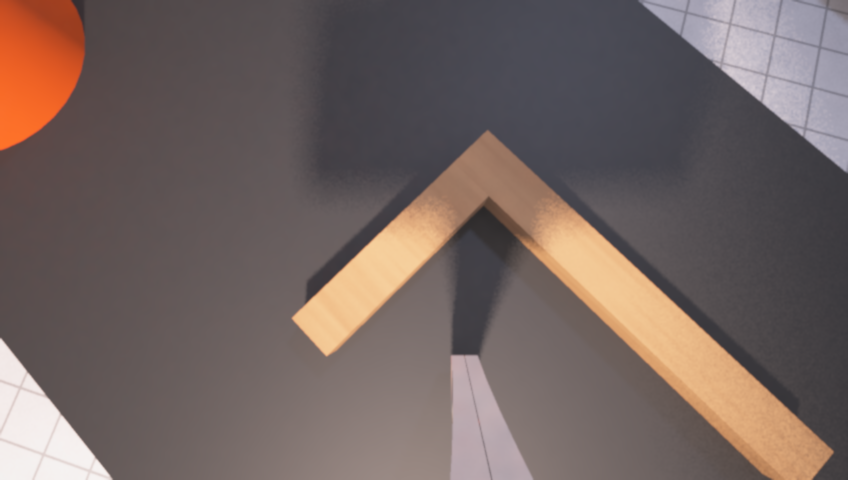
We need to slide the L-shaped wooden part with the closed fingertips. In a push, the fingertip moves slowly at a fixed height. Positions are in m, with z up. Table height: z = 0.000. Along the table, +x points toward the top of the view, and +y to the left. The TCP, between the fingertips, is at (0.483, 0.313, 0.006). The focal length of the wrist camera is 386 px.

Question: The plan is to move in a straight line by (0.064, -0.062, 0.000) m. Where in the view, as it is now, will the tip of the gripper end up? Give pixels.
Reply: (656, 163)

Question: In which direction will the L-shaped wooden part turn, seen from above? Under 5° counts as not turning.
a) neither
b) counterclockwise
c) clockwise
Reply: a
